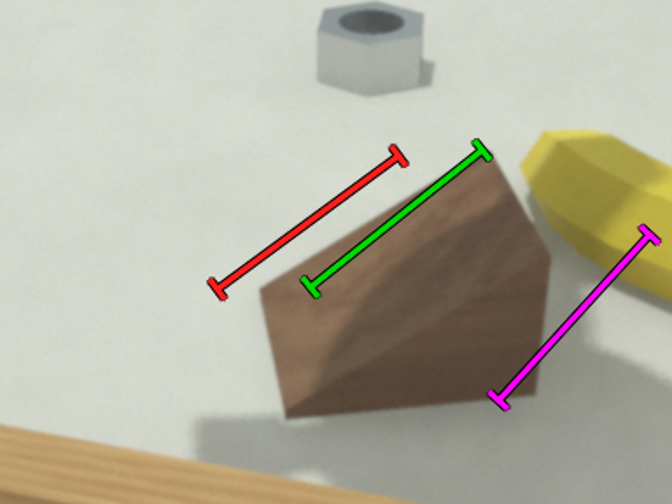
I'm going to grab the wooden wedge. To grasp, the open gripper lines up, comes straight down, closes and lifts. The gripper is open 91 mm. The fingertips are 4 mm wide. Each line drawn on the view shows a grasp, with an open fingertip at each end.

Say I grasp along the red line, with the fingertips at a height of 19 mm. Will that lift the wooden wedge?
No.
